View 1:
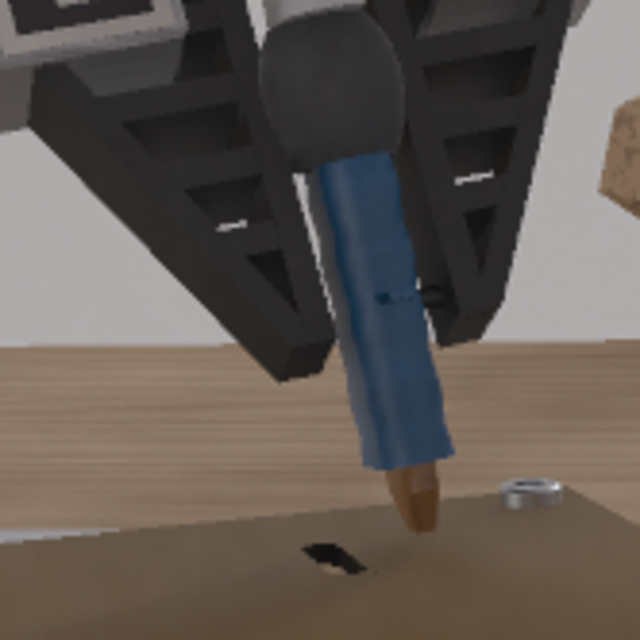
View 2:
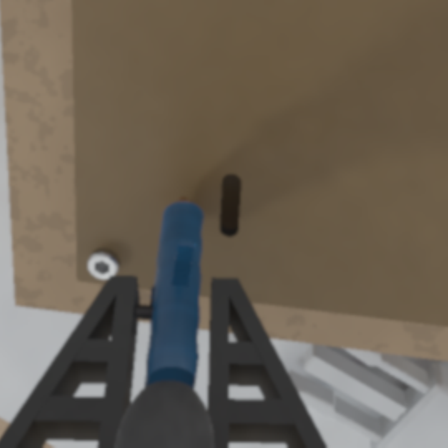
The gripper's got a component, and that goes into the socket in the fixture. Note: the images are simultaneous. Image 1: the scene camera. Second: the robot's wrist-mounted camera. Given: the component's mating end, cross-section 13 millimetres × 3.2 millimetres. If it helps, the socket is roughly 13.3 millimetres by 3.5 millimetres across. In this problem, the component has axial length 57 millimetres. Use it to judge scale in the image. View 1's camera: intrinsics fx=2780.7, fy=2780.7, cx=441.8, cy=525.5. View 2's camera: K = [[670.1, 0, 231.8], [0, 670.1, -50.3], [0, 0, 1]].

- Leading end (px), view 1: (422, 529)
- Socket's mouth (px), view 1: (333, 558)
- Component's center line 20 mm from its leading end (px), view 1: (376, 307)
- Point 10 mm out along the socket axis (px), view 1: (327, 446)
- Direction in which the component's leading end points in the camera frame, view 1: [0.20, 0.98, 0.08]
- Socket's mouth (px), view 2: (230, 205)
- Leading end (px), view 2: (181, 210)
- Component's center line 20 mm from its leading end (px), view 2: (174, 315)
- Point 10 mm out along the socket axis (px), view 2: (223, 245)
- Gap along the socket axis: 1.6 mm
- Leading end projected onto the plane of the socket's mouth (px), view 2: (183, 205)
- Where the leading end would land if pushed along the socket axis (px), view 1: (423, 546)
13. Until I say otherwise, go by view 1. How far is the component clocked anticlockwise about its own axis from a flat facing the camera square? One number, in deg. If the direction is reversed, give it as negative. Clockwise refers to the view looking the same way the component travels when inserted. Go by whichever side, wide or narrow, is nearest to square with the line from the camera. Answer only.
8
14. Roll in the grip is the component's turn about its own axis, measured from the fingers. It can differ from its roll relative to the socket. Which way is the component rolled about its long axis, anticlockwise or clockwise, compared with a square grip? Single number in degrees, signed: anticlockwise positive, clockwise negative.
-6
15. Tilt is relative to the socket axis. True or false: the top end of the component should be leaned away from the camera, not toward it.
False
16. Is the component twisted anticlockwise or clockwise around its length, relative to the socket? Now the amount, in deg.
6 degrees clockwise
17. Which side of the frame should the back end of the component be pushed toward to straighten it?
Right
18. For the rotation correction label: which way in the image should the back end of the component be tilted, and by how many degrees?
Right, 9°
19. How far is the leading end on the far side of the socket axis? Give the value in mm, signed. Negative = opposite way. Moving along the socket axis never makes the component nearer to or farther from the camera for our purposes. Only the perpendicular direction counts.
3.0
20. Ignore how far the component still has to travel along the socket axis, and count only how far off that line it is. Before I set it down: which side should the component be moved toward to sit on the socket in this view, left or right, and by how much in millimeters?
Left, 8.0 millimeters
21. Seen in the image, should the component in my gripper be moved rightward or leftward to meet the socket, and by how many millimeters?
Leftward, 8.0 mm
